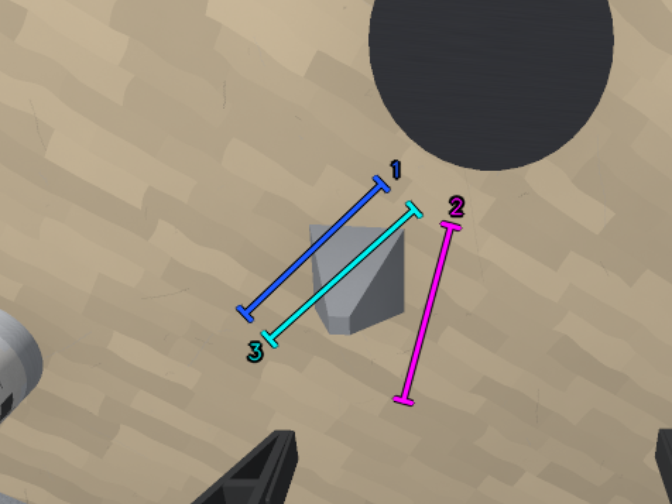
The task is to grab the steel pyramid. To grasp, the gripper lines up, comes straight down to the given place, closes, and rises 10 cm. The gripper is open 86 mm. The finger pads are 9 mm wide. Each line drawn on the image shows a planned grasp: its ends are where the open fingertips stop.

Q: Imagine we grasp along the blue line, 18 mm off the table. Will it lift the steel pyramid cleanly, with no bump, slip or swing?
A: No
